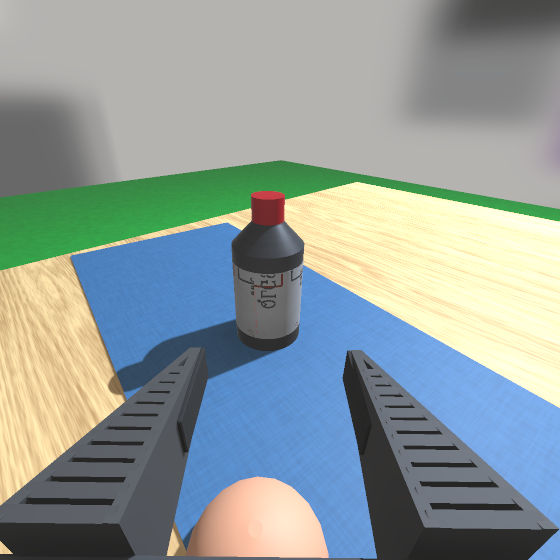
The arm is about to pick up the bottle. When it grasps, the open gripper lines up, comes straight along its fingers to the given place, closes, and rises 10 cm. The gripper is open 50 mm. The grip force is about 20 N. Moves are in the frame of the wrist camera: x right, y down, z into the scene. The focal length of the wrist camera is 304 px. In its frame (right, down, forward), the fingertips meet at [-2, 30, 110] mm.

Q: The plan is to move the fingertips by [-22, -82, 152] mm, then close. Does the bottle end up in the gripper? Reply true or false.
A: false
